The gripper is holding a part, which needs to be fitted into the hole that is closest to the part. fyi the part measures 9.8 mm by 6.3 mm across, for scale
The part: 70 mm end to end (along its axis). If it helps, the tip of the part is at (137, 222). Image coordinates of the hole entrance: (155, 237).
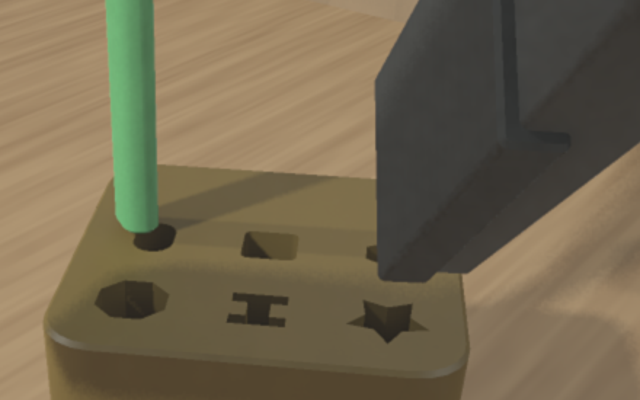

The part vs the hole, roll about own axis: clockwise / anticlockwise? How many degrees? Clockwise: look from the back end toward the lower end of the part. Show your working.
Across its lower end, its midline runs from (123, 225) to (150, 220)
Matched to the hole, that would run from (123, 221) to (151, 223)
So it's rolled about 30° anticlockwise
So: Anticlockwise, 30°

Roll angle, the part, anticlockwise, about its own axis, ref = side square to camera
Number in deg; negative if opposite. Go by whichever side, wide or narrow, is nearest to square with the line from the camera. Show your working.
Across its lower end, its midline runs from (123, 225) to (150, 220)
Square to the camera, that would run from (123, 222) to (151, 222)
So it's rolled about 18° anticlockwise
So: +18

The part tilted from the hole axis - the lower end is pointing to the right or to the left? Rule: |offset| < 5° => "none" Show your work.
Lower end at (137, 222)
30 mm back along its center line: (131, 52)
If it were straight, that would be at (131, 52)
The difference has a component of 0.0 px to the left
At about 6.31 px/mm, that's 0.0 / 6.31 = 0.0 mm
Its back end leans asin(0.0 / 30) = 0° that way
So: none

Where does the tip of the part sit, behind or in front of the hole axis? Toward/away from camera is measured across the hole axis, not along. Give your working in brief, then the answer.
Lower end at (137, 222), hole at (155, 237)
Gap along the axis ≈ 1.1 mm
Pushed straight in, it lands at (137, 228)
Its miss has a component of 9.3 px away from the viewer
Scale that way ≈ 2.72 px/mm
Offset = 9.3 / 2.72 = 3.4 mm
So: Behind

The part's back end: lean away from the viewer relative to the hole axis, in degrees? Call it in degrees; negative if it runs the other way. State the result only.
0
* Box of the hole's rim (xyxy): [133, 223, 176, 251]
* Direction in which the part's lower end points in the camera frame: [-0.01, 0.80, 0.60]
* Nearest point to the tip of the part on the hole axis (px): (154, 231)
